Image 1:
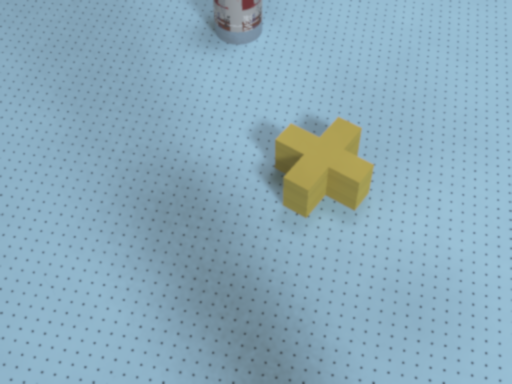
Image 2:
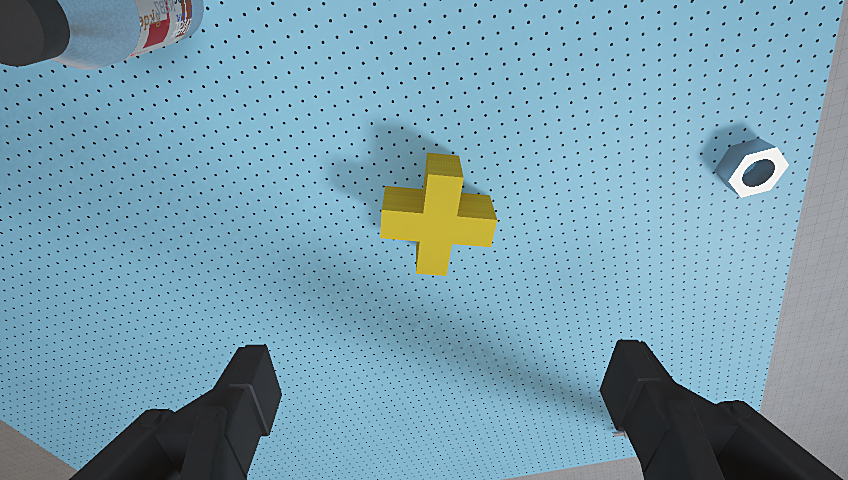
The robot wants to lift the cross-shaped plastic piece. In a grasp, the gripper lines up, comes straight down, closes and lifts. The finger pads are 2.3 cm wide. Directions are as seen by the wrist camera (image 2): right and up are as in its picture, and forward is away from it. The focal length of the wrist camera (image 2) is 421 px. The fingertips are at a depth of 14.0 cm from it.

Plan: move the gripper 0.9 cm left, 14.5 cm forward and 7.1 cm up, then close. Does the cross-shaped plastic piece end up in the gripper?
Yes.
